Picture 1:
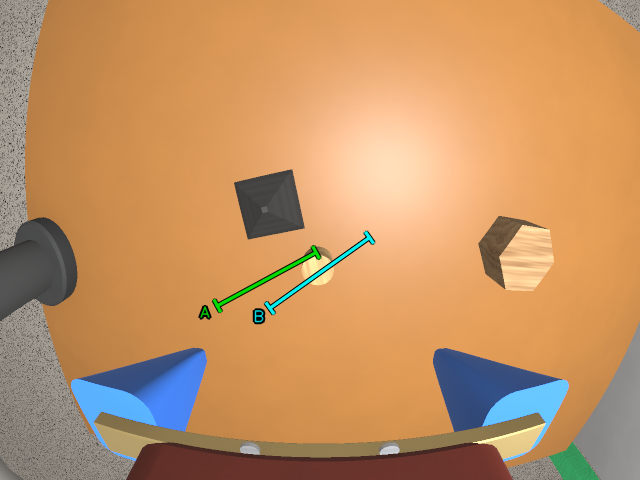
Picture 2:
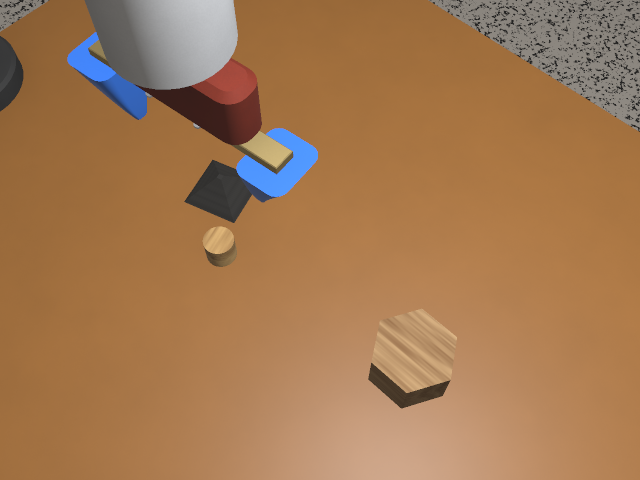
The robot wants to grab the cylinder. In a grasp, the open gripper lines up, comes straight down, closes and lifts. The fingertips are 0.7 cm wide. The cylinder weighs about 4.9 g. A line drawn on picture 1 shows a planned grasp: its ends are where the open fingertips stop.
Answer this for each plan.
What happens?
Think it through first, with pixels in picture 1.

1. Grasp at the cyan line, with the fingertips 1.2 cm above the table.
Open fingertips: (269, 308) and (369, 237)
Way in: clear.
The fingers overlap it by 0.8 cm from their tips.
Width at the pads: 2.2 cm
Once gripped, the pads press on it head-on.
Weight: about 4.9 g
Center of mass: (317, 265), 0.5 cm horizontally from the middle of where it's gripped
The pads can hold that.
Answer: It's held firmly, and lifts cleanly.
